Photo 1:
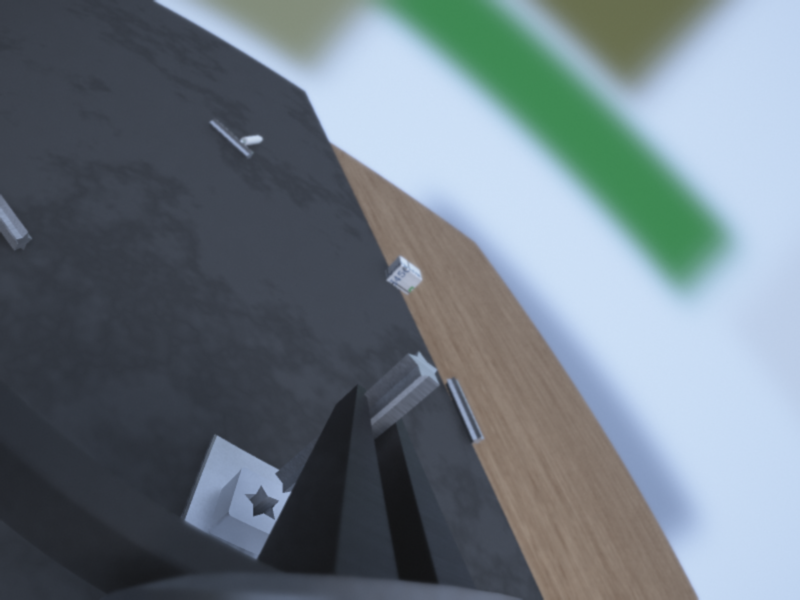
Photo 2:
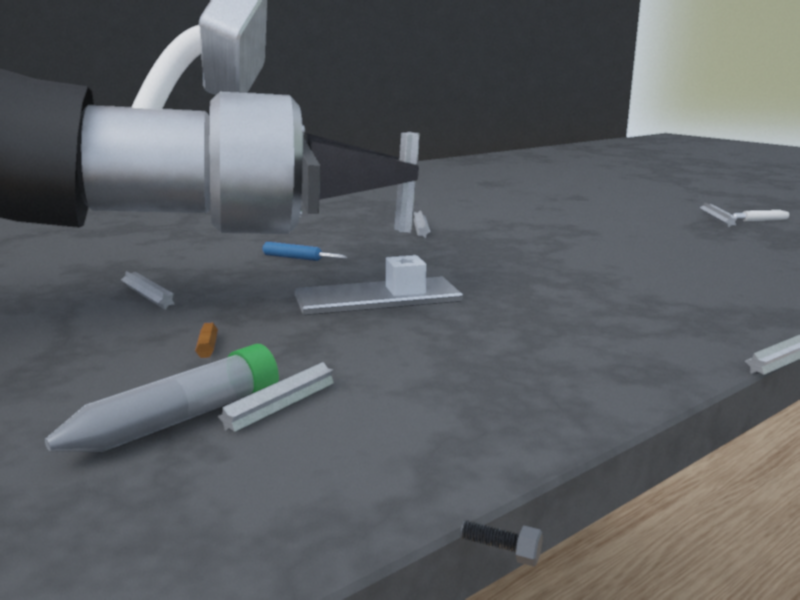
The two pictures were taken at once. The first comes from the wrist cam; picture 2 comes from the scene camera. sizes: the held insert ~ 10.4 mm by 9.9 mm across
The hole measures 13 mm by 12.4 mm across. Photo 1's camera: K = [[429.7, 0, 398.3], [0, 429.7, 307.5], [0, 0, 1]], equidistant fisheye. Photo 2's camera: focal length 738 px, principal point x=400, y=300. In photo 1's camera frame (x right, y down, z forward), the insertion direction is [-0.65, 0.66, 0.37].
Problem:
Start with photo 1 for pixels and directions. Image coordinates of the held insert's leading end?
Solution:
x=290, y=482

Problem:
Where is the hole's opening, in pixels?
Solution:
x=262, y=503

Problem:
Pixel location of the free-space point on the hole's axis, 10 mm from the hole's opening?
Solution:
x=277, y=491

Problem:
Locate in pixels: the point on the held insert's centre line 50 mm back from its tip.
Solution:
x=406, y=383

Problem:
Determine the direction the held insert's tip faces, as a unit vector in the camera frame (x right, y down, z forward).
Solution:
[-0.68, 0.67, 0.31]

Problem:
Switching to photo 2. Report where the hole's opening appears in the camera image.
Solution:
x=405, y=261

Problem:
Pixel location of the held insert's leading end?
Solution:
x=403, y=230

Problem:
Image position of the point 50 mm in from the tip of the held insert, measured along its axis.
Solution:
x=410, y=145

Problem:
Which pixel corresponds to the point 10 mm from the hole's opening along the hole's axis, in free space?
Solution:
x=405, y=244

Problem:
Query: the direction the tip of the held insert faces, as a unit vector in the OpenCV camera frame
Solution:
[-0.08, 0.94, 0.34]

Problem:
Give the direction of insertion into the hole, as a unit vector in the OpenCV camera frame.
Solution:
[0.00, 0.94, 0.33]

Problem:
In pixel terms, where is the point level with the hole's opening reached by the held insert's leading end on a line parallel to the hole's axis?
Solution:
x=403, y=261

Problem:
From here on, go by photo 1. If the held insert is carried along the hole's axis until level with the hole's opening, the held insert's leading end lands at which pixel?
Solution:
x=261, y=506

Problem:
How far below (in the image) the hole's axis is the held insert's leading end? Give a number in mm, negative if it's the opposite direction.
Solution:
1

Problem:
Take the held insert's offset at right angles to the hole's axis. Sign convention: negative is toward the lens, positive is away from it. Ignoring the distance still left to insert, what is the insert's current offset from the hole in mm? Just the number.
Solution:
-1

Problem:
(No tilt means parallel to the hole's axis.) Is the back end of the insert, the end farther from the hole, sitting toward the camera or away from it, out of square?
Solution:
Away from it

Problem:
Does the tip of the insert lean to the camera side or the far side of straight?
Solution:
It leans to the camera side, by 4°.

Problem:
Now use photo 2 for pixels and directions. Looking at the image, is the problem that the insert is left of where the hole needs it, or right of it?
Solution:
It's left of it.

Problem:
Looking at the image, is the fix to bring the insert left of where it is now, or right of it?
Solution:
The fix is to bring it right.
